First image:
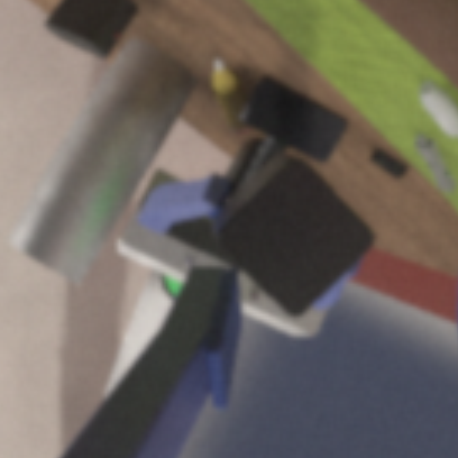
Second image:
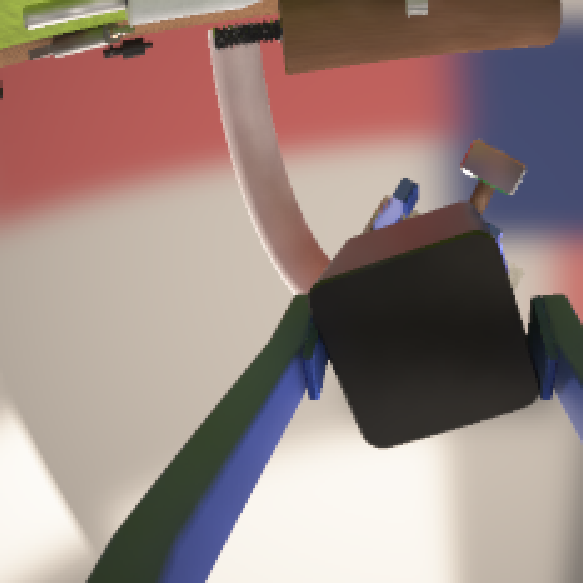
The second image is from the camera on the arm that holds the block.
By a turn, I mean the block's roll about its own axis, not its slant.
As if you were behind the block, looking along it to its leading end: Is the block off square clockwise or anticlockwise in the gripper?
anticlockwise
